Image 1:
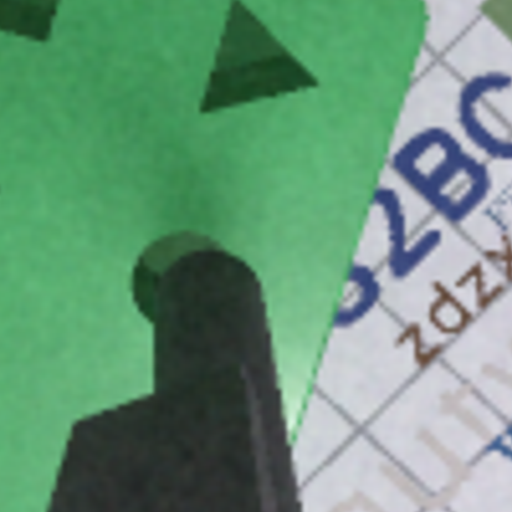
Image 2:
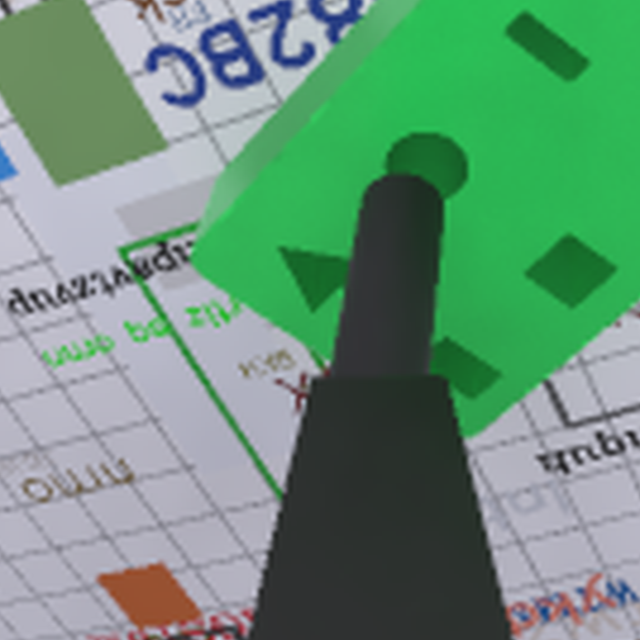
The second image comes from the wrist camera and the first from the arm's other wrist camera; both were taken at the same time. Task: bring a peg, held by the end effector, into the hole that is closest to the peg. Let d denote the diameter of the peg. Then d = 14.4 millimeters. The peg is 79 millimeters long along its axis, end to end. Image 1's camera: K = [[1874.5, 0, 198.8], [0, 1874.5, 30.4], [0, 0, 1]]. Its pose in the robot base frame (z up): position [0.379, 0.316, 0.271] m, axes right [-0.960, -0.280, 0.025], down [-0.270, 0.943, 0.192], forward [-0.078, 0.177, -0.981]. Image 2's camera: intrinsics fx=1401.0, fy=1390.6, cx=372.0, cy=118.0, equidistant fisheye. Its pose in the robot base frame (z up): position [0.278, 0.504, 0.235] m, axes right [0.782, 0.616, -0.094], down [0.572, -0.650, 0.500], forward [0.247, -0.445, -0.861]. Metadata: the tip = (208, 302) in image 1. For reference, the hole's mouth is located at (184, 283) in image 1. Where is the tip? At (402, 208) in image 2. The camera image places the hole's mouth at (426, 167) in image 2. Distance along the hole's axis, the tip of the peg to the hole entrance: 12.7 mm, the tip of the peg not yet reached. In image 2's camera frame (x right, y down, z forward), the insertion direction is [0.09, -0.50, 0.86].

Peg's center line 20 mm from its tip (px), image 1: (213, 357)
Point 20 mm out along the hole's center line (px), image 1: (187, 334)
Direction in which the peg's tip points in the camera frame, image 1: [-0.03, -0.19, 0.98]
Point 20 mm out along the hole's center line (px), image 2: (419, 231)
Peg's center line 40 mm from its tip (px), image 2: (381, 359)
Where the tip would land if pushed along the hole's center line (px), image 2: (408, 169)
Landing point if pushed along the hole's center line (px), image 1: (206, 271)

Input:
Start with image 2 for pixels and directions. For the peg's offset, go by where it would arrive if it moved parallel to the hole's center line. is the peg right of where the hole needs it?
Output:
no

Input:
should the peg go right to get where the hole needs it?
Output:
yes
